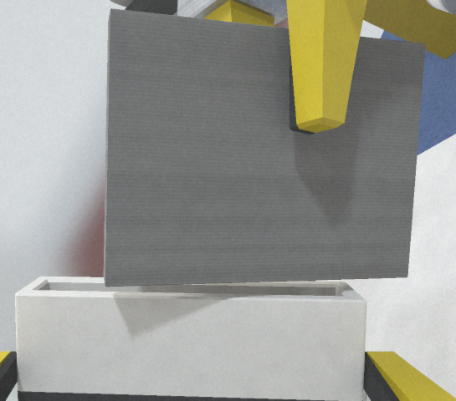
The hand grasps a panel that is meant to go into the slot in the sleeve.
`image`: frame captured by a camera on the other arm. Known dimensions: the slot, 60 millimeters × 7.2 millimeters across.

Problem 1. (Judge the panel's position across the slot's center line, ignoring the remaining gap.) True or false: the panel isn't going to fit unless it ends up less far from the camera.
False
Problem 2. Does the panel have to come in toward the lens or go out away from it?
out
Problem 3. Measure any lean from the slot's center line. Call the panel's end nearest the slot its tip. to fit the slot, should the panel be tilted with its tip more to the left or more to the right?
right
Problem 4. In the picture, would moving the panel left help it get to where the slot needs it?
Yes
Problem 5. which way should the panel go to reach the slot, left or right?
left
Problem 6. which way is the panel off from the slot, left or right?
right
